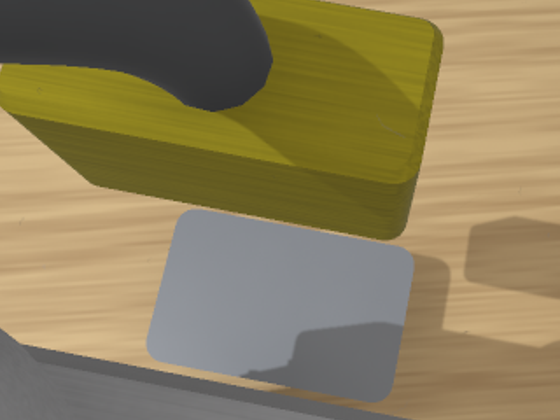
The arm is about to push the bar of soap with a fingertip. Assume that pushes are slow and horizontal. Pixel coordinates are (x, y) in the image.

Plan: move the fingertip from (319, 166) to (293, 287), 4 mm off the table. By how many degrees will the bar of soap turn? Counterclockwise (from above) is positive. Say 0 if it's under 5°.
0
